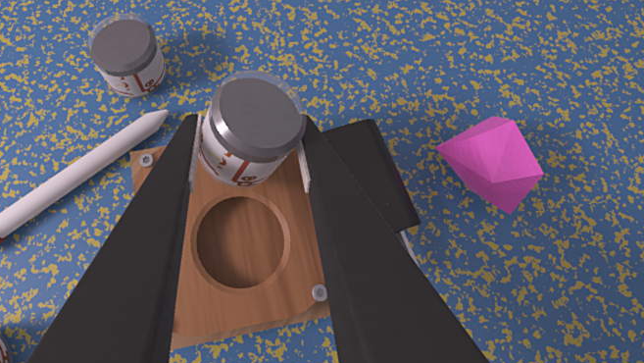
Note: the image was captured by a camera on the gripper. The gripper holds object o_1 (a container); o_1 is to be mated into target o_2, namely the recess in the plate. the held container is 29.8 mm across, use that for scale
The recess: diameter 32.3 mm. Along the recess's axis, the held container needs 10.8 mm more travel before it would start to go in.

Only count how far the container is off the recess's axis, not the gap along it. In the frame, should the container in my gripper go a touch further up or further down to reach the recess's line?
down
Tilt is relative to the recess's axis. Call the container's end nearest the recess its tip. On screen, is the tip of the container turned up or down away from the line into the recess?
down
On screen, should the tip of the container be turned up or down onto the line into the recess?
up
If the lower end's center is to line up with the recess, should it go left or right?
right
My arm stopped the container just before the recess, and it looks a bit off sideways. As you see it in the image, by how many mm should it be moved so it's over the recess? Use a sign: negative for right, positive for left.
-1.3 mm
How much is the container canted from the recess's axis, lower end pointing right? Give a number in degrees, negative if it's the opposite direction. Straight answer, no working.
-14
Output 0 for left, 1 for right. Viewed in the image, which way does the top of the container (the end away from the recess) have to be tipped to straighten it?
0
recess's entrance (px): [240, 240]
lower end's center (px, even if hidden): [236, 150]
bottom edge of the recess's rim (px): [240, 288]
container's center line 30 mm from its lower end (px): [259, 112]
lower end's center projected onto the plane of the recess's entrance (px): [236, 158]
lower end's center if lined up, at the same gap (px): [240, 237]
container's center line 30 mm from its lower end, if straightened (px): [235, 121]
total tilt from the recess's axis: 15°
